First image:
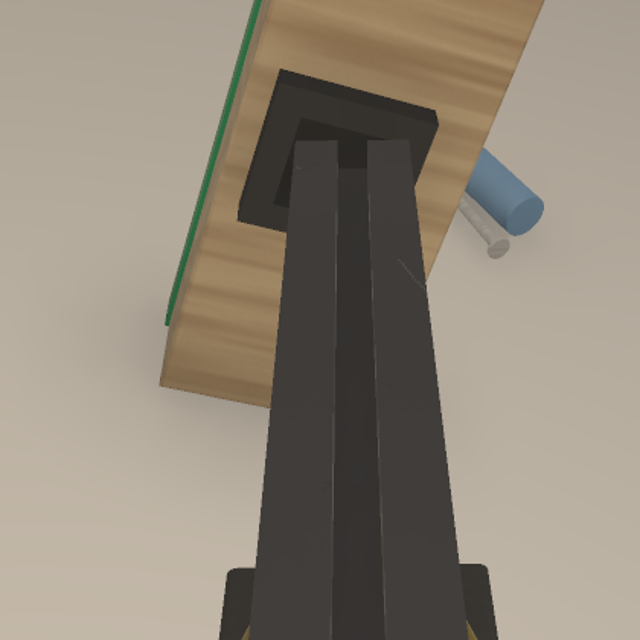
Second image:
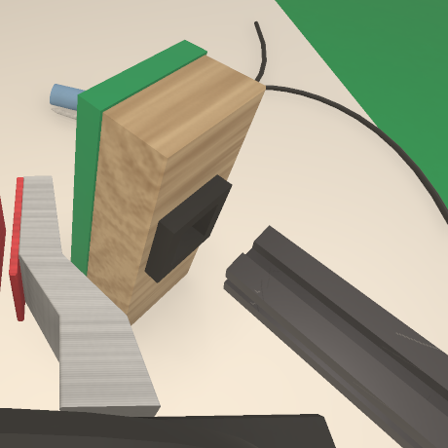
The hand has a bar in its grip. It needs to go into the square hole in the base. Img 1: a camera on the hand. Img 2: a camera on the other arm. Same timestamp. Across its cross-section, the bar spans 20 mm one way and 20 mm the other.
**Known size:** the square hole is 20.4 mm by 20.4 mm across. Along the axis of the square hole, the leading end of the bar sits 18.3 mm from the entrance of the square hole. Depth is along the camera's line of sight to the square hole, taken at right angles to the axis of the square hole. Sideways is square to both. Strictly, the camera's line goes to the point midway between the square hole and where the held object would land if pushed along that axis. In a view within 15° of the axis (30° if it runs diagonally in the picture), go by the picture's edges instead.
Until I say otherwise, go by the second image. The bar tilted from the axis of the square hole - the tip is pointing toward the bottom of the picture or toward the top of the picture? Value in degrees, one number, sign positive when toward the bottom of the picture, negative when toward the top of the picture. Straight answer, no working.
-1

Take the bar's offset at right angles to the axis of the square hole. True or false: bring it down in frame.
True

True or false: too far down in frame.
False

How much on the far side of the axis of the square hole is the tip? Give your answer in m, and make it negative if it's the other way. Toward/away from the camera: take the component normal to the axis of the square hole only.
-0.006

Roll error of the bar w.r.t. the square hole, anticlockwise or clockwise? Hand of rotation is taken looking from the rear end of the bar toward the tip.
anticlockwise

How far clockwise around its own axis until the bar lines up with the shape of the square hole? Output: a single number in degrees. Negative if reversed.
18

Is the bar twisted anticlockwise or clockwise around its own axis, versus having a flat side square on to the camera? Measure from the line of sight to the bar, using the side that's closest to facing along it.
clockwise

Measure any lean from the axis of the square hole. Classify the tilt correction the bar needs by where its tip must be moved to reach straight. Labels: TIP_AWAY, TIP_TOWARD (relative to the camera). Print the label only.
TIP_TOWARD

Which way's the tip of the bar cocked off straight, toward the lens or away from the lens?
Away
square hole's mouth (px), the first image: [336, 174]
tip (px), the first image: [352, 190]
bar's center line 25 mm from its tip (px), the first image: [353, 264]
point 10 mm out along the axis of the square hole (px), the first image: [337, 200]
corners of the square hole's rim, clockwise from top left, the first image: [301, 117], [400, 143], [369, 227], [272, 204]
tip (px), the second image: [245, 258]
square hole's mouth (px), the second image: [194, 235]
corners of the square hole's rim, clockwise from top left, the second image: [182, 234], [218, 203], [204, 236], [170, 266]
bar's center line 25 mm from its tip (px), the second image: [318, 317]
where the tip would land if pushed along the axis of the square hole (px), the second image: [199, 222]
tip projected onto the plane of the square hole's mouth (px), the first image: [348, 142]
